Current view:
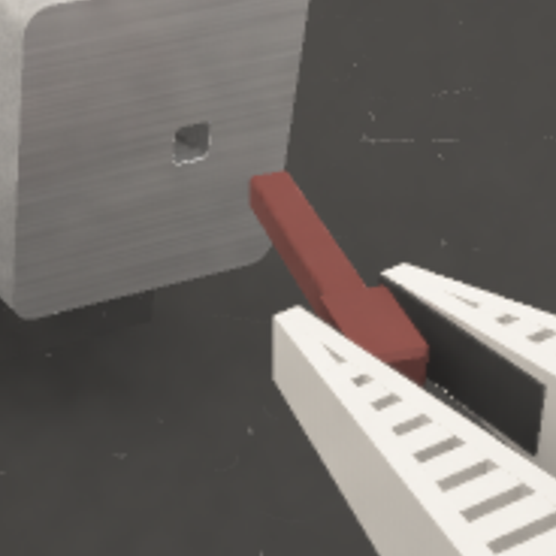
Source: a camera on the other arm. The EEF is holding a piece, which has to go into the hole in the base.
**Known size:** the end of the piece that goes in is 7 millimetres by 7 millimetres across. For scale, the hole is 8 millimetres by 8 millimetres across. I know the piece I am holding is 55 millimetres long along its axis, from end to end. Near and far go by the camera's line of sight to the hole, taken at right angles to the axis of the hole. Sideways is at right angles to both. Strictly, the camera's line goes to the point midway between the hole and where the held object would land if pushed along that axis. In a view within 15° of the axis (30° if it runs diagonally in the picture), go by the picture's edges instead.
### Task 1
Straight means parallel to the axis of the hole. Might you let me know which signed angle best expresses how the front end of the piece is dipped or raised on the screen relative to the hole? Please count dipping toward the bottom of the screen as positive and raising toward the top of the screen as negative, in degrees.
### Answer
-13.3°
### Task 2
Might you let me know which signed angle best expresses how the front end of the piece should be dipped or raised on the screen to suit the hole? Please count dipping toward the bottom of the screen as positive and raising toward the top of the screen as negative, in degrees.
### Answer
+13.3°
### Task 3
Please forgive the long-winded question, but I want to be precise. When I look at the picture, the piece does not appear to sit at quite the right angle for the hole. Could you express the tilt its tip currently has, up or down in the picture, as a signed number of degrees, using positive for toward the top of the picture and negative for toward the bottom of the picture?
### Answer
+13.3°
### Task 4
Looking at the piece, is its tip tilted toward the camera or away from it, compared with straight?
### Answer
away
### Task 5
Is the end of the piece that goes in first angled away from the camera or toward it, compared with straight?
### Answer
away
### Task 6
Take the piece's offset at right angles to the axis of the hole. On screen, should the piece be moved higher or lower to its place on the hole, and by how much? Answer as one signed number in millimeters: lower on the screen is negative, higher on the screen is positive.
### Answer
-1.0 mm
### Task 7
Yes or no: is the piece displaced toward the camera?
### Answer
Yes
